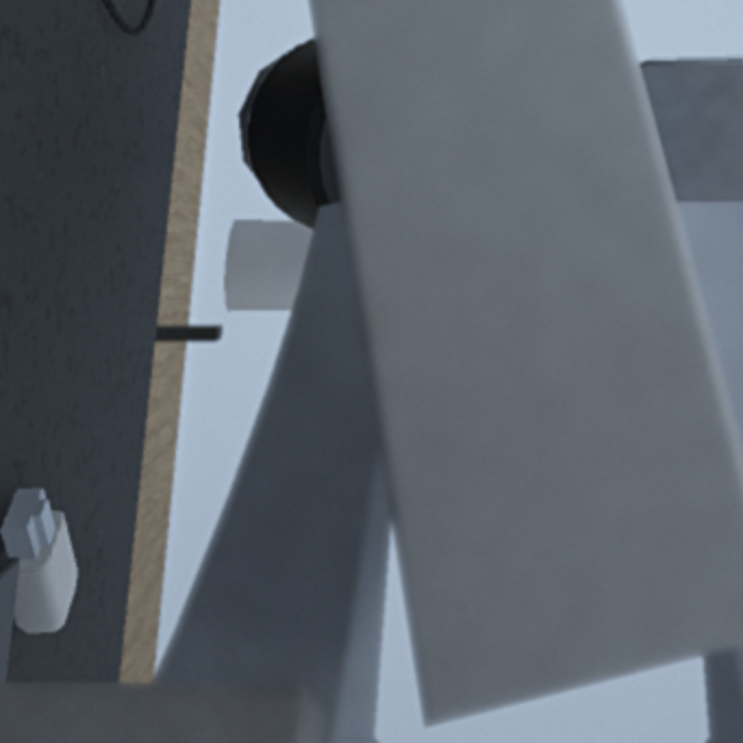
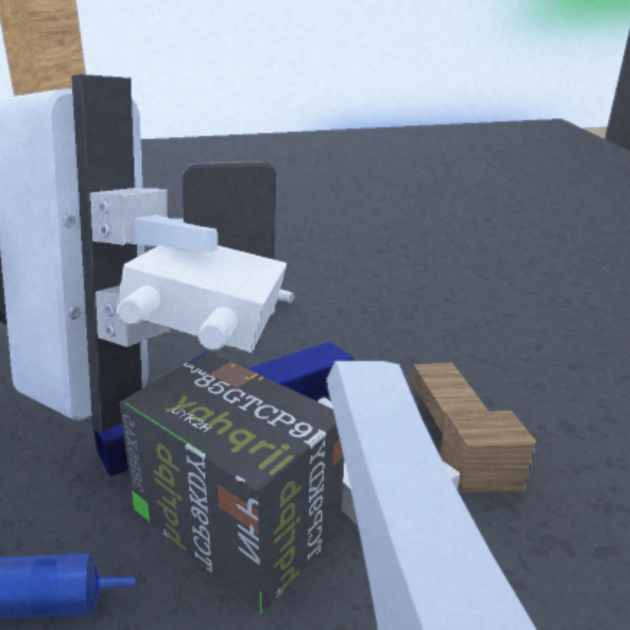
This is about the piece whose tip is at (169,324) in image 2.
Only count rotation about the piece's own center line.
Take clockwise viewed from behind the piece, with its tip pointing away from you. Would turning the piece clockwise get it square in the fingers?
Yes
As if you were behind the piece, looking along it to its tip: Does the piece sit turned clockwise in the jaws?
No
